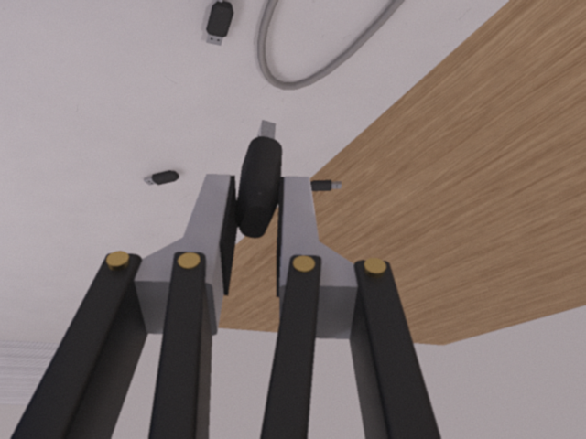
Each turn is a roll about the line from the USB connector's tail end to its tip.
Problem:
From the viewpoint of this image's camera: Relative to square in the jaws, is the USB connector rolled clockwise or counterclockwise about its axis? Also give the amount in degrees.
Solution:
Clockwise, 17 degrees

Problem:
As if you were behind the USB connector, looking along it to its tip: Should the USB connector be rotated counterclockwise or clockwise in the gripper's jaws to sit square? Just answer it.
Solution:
Counterclockwise

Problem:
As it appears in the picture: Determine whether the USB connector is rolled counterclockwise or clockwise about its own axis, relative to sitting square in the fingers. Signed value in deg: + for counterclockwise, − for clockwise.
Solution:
-17

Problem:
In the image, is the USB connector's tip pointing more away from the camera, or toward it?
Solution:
Away

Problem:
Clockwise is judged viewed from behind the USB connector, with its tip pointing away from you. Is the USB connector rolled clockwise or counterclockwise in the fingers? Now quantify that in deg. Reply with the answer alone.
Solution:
Clockwise, 17 degrees
